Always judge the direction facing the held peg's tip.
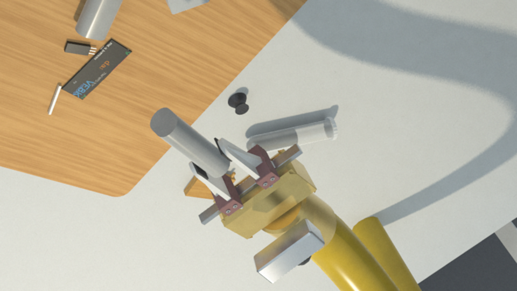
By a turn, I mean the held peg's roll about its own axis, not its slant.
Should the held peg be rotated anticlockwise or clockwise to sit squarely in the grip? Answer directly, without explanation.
clockwise
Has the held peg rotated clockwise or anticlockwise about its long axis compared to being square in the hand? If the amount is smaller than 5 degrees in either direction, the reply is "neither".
anticlockwise
